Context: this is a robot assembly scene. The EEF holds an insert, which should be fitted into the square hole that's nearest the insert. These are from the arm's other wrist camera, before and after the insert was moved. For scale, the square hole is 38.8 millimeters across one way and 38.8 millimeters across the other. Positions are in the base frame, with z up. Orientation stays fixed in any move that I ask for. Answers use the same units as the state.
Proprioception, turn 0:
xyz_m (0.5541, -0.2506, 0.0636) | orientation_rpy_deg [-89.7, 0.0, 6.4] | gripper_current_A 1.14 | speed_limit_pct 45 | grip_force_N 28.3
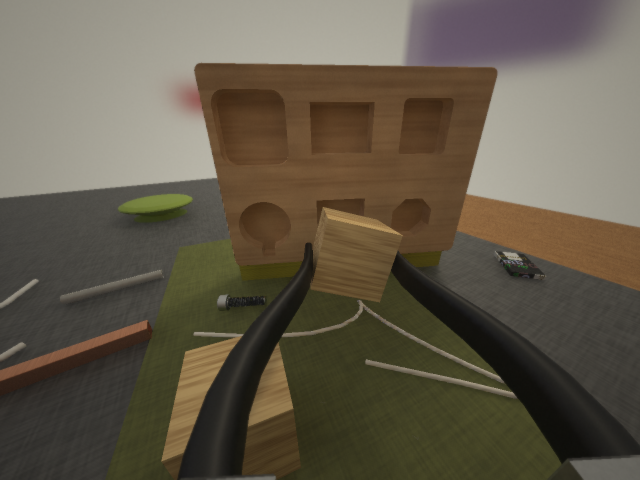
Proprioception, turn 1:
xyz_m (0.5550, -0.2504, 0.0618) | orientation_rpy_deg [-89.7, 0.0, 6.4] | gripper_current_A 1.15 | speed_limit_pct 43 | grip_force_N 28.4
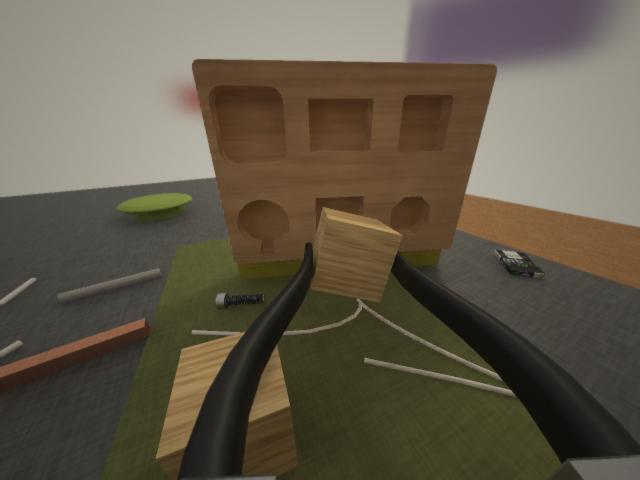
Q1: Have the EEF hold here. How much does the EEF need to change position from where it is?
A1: (0.0000, 0.0000, 0.0000)
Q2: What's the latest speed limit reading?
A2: 43%
